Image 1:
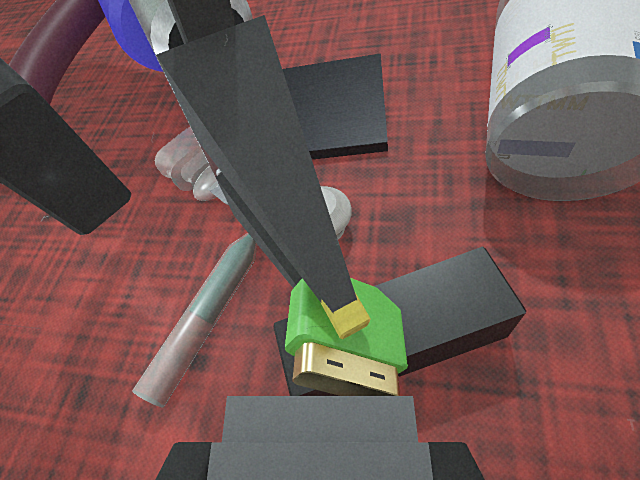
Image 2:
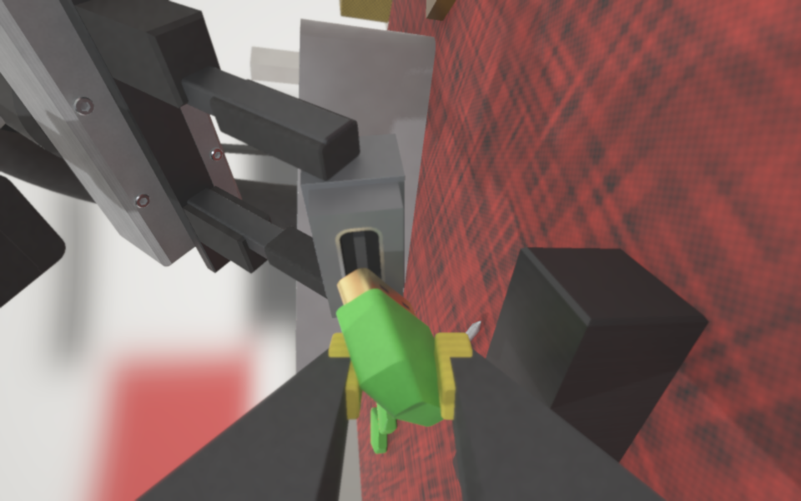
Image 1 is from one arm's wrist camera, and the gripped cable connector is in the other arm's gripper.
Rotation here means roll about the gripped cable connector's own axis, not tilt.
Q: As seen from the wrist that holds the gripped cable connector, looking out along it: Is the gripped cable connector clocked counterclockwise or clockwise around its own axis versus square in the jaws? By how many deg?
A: counterclockwise, 27°
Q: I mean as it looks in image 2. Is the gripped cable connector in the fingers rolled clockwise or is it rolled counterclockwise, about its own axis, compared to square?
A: counterclockwise
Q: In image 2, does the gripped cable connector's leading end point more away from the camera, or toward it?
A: away
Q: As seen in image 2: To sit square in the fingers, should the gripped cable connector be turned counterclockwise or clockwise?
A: clockwise
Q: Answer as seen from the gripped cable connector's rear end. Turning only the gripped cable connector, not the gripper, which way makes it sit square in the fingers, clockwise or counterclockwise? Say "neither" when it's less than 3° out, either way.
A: clockwise
